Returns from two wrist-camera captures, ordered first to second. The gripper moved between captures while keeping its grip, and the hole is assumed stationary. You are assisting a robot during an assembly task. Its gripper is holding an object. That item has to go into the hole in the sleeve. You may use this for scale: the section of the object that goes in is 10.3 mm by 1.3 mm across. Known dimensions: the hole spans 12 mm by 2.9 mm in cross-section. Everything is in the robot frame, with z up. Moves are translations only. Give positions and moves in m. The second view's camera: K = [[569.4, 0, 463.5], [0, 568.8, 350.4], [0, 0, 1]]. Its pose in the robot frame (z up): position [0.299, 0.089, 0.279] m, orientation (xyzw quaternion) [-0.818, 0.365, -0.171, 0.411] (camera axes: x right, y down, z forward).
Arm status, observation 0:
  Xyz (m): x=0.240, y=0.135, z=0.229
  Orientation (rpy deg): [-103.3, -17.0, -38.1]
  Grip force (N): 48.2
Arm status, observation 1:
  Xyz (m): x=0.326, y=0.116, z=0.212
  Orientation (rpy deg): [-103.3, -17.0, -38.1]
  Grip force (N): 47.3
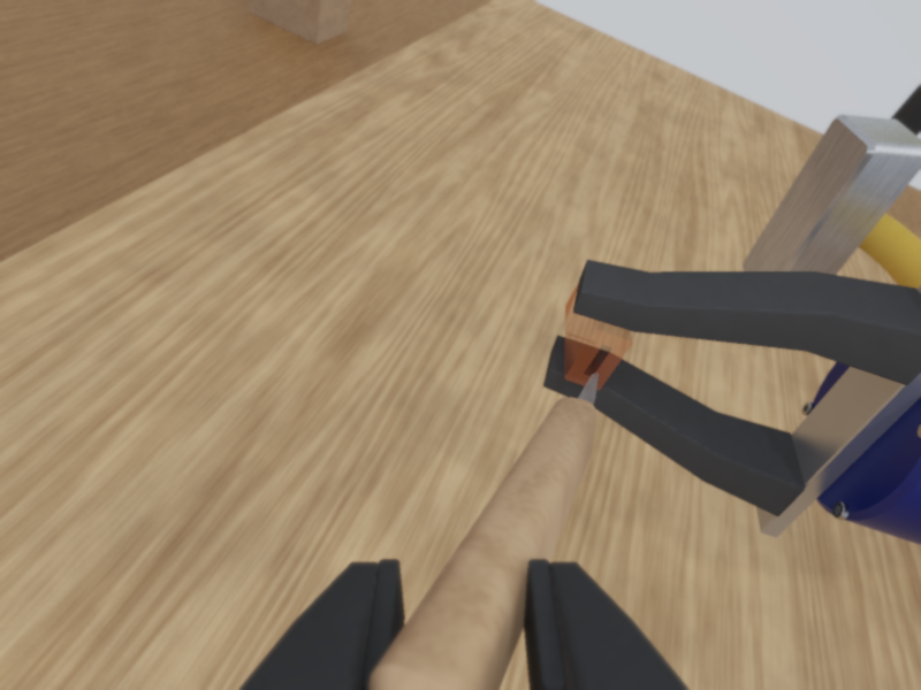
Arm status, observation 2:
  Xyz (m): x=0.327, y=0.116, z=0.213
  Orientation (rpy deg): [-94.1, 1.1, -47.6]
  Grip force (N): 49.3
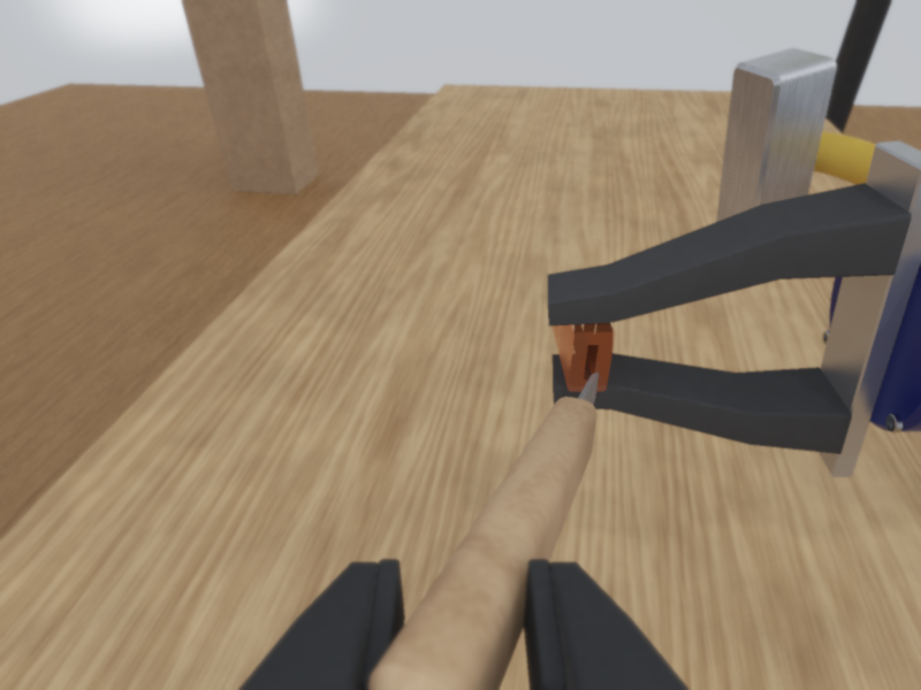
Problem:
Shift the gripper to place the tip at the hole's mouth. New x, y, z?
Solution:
x=0.333, y=0.121, z=0.214
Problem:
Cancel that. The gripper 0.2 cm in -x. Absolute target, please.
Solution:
x=0.325, y=0.116, z=0.213
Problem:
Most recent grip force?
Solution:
49.3 N
